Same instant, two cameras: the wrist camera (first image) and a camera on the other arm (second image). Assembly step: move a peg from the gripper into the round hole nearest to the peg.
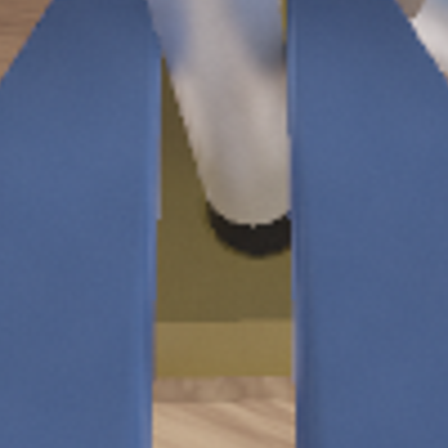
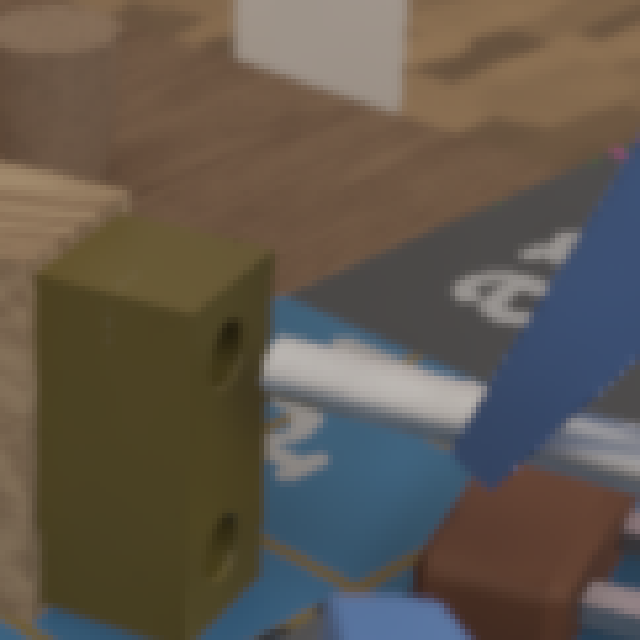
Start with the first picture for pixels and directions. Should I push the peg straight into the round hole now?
Yes. It's lined up and straight, so push it straight in.
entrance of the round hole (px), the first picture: (258, 199)
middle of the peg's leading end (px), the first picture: (253, 175)
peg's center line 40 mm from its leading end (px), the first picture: (219, 25)
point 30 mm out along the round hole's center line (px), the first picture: (236, 98)
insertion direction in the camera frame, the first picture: [0.07, 0.36, 0.93]
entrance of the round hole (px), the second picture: (228, 354)
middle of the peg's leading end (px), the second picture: (277, 367)
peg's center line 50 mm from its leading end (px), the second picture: (622, 456)
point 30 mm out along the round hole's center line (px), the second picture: (424, 406)
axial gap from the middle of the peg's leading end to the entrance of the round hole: 8 mm
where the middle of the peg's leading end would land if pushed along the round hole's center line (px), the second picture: (228, 354)
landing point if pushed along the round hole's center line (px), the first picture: (258, 199)
